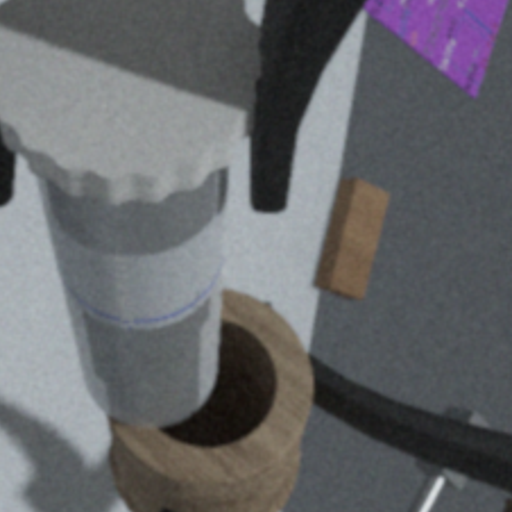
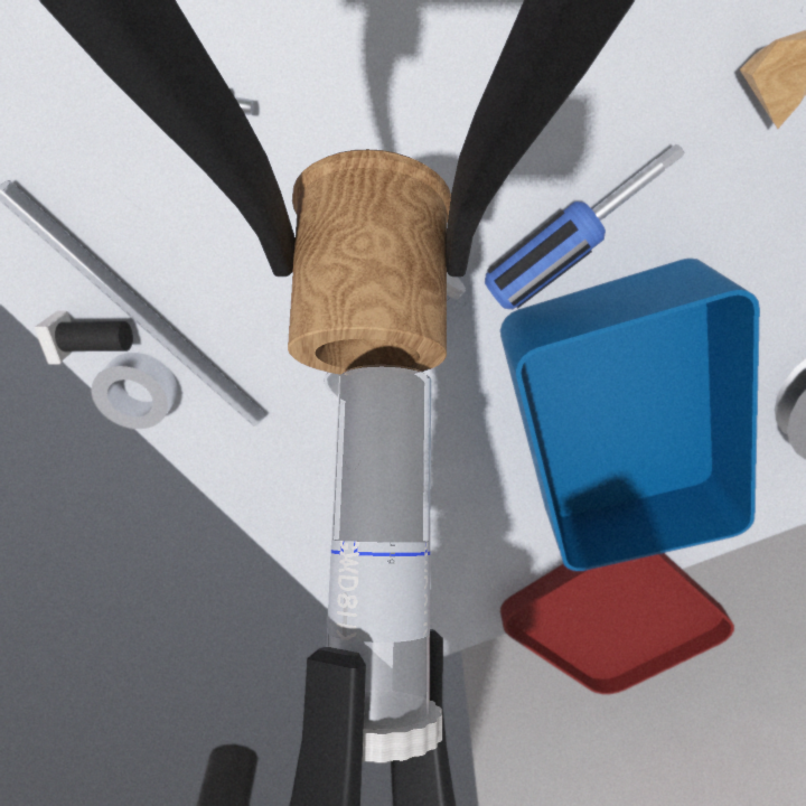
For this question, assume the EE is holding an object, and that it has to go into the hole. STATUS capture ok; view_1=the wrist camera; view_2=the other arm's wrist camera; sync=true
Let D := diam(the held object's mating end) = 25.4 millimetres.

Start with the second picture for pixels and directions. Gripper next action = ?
Move the object 0.0049 m to the left and 0.0100 m toward the viewer. Then push it straight in.
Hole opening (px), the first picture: (207, 381)
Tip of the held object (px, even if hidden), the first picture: (149, 366)
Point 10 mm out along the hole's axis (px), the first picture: (208, 360)
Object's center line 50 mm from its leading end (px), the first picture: (138, 231)
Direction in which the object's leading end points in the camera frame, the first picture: [-0.03, 0.30, 0.95]
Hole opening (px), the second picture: (367, 356)
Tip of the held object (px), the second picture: (385, 376)
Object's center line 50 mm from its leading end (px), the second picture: (380, 565)
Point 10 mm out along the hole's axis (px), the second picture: (366, 394)
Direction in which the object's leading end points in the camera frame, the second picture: [0.02, -0.97, 0.22]
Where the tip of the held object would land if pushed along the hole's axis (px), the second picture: (385, 368)
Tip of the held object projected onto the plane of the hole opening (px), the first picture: (150, 371)

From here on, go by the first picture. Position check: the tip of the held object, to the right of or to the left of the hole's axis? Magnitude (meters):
Left, 0.0109 m

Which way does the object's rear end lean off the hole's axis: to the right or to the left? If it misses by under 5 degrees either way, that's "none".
none

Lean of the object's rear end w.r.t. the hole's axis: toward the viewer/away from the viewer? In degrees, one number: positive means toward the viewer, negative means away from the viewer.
0
